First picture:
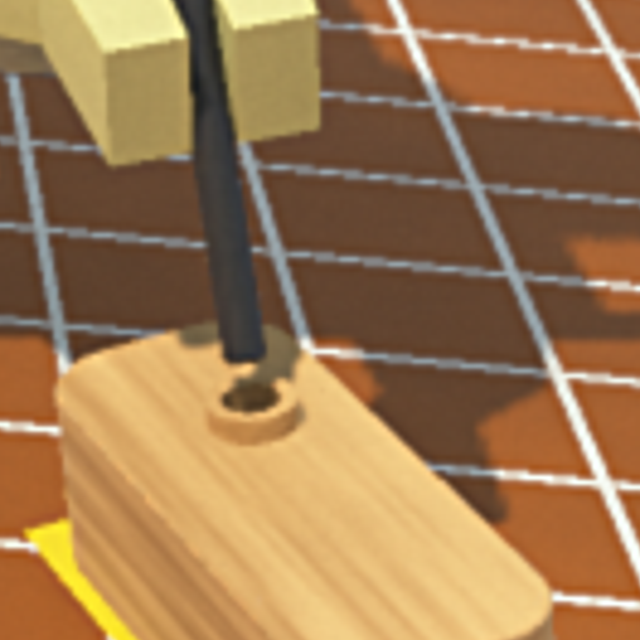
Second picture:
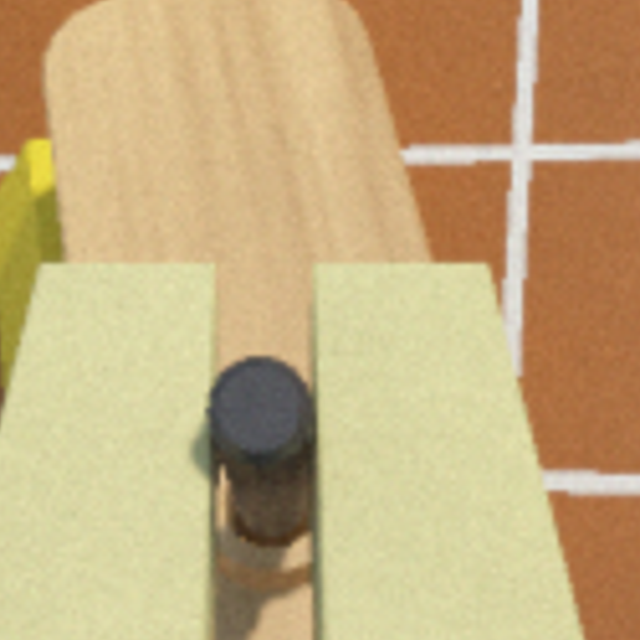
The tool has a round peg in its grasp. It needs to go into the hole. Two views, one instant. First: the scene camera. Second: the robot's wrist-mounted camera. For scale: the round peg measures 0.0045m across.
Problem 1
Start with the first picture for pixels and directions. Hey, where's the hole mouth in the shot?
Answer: (251, 397)
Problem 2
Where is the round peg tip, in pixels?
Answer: (245, 362)
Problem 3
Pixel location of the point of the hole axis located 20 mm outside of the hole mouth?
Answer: (237, 222)
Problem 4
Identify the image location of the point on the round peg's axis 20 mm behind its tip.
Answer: (216, 167)
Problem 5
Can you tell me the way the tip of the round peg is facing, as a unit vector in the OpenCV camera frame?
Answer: [0.16, 0.98, 0.08]
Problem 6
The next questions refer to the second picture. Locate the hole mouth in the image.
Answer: (271, 501)
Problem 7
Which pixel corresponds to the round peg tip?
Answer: (271, 499)
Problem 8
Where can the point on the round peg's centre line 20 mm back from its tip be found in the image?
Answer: (266, 465)
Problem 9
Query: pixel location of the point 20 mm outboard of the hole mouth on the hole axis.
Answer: (272, 333)
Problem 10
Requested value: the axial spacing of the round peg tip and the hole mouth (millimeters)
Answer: 3.3 mm
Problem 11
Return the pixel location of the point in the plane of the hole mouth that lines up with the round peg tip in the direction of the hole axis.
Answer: (271, 523)
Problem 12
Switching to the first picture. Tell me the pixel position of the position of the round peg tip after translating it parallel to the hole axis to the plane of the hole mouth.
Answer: (247, 390)
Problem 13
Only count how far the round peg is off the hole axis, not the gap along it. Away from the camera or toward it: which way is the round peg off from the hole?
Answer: away
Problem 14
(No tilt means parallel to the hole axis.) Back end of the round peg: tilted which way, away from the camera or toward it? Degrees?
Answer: Away from the camera, 22°
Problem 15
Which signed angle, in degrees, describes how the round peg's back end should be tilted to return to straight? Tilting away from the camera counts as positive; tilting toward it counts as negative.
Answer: -22°
